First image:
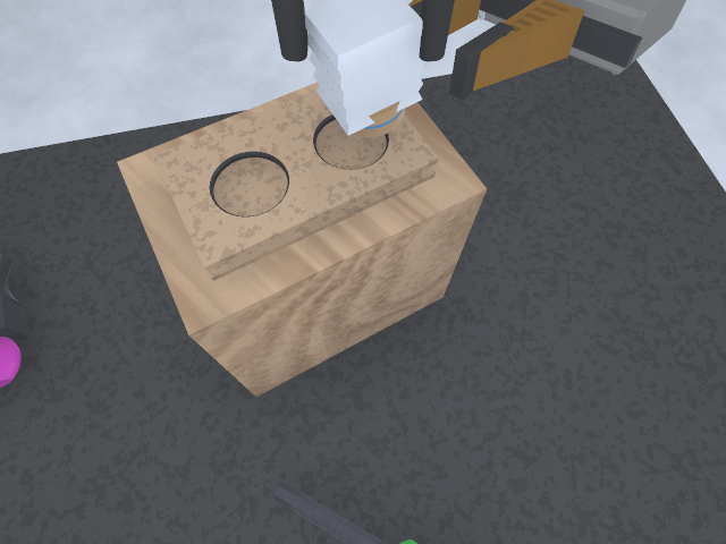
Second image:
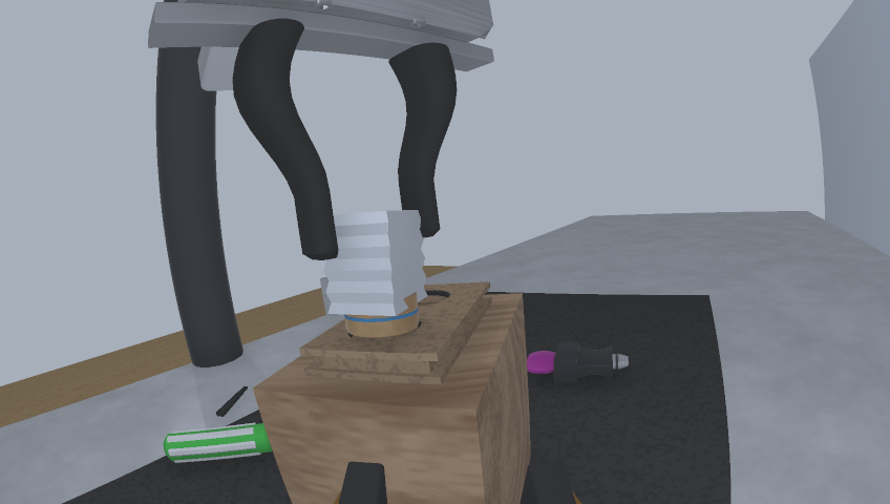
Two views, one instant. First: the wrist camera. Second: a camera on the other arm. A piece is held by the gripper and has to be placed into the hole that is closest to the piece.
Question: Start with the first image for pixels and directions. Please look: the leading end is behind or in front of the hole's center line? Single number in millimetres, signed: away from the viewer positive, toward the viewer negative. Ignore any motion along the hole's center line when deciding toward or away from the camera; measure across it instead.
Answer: 8
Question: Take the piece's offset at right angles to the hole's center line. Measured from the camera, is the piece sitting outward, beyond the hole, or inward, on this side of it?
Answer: Outward
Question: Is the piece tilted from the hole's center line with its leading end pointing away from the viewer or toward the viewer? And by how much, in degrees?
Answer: away, 0.3 degrees
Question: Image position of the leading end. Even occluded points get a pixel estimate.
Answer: (370, 111)
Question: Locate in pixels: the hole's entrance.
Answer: (351, 139)
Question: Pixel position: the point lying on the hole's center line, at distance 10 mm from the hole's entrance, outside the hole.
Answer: (350, 117)
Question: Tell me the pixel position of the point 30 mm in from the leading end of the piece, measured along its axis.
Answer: (363, 32)
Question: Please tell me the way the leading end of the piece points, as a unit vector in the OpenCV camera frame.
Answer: [0.08, 0.42, 0.91]
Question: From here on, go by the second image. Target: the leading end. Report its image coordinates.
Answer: (382, 327)
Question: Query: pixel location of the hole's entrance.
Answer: (384, 327)
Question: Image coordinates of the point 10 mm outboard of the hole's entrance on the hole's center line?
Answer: (380, 299)
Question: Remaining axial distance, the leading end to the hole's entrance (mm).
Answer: 4 mm
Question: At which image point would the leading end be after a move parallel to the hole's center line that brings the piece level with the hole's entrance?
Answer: (384, 337)
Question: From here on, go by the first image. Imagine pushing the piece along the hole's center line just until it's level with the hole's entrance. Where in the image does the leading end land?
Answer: (370, 119)
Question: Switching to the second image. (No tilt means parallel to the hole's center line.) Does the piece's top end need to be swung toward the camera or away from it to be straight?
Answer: The top end needs to be swung toward the camera.
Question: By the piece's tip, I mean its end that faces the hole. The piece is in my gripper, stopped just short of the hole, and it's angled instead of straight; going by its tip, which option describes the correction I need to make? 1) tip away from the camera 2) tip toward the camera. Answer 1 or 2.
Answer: 1
